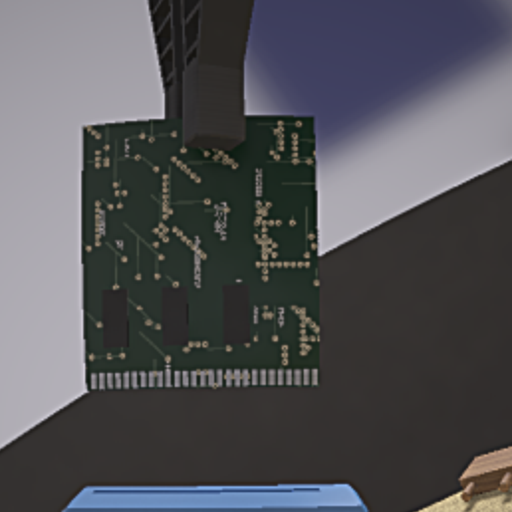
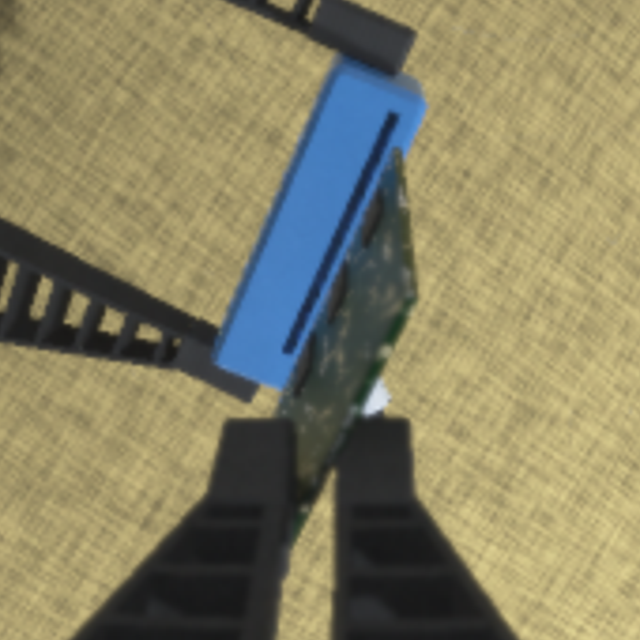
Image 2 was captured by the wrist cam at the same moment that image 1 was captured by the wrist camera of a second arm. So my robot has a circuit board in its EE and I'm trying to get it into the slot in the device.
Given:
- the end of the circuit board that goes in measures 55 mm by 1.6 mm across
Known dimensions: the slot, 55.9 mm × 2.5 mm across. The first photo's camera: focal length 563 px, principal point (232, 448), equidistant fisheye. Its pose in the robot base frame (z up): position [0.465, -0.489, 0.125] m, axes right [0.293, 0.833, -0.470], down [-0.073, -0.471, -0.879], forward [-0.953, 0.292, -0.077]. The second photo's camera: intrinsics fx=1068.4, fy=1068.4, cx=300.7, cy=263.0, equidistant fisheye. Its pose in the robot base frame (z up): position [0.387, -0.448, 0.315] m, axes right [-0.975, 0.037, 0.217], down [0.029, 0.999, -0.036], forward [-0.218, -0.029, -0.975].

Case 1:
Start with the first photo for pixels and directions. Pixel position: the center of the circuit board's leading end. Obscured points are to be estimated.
(201, 387)
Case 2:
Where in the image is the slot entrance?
(204, 491)
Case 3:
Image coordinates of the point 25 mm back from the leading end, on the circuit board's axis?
(198, 280)
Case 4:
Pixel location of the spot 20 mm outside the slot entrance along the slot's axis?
(202, 409)
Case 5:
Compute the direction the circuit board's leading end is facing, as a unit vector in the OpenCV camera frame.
[0.02, 0.98, 0.22]
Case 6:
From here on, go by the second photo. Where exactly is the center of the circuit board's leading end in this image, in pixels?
(335, 285)
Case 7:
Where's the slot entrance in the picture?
(338, 238)
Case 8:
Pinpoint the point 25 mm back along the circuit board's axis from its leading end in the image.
(330, 345)
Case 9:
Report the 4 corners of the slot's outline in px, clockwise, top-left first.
(389, 110), (400, 115), (291, 356), (280, 352)
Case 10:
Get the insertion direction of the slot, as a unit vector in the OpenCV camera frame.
[0.06, -0.36, 0.93]
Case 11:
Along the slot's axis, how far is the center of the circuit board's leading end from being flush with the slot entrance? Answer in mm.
25.2 mm
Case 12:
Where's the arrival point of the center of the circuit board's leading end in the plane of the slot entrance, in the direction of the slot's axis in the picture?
(338, 237)
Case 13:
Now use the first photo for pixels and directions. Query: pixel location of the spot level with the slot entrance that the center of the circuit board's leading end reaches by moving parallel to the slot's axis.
(204, 491)
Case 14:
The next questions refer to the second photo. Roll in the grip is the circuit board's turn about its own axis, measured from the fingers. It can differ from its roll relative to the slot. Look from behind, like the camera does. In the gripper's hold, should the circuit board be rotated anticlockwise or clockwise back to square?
It should be rotated anticlockwise by 24 degrees.
